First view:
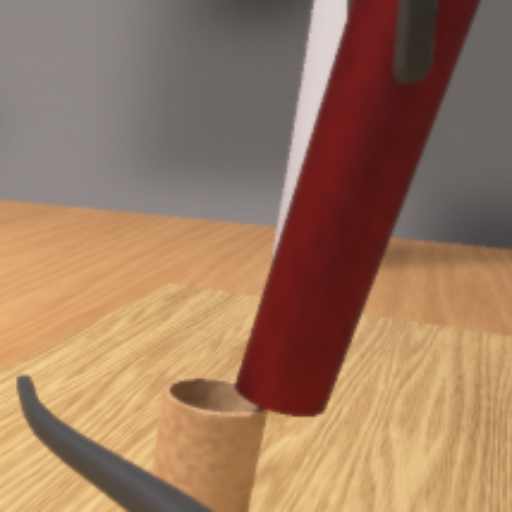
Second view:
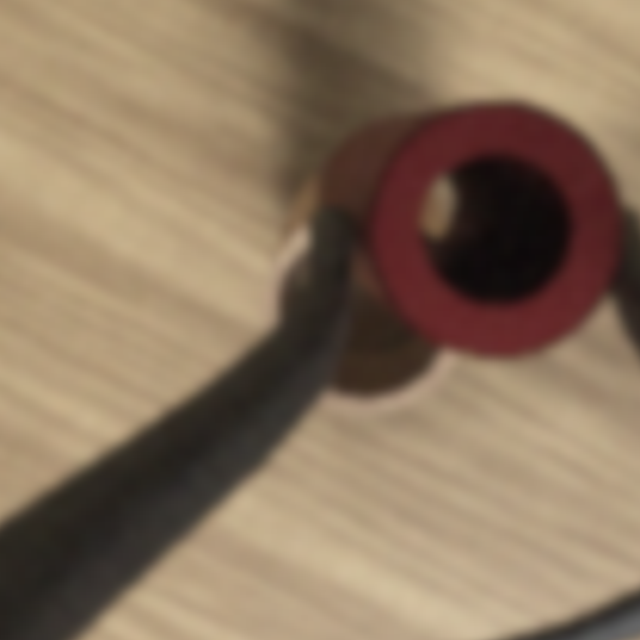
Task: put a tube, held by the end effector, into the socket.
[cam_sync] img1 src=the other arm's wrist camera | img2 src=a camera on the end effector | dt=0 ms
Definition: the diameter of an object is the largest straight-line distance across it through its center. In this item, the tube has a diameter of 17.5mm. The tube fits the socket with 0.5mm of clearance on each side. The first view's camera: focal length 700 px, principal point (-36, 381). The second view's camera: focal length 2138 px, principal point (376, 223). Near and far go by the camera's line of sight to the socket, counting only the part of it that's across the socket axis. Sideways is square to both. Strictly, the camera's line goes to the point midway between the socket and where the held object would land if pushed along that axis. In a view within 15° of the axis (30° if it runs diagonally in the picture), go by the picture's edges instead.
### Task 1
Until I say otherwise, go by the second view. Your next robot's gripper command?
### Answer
Swing the tube's rear end 4° left and 5° down in the image, pivoting on its tip. Move the tube 4 mm left and 12 mm down in the image. Then push it straight in.

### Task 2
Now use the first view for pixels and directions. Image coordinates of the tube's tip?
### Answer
(279, 395)

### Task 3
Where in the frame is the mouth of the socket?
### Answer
(215, 395)

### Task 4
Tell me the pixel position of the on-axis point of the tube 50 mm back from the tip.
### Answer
(366, 139)

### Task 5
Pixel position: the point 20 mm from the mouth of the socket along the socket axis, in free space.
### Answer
(229, 303)

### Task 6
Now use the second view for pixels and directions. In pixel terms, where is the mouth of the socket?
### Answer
(364, 312)

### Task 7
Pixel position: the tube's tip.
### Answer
(401, 202)

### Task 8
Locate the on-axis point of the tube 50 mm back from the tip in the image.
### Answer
(455, 218)

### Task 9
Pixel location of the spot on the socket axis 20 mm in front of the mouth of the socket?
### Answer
(363, 347)

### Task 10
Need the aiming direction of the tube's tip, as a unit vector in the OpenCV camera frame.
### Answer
[-0.07, -0.03, 1.00]

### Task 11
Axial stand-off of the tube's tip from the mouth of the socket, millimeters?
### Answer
2 mm

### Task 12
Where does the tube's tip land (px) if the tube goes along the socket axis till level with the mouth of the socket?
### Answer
(401, 200)

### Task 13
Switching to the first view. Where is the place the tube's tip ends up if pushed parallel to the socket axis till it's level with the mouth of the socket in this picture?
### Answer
(277, 406)
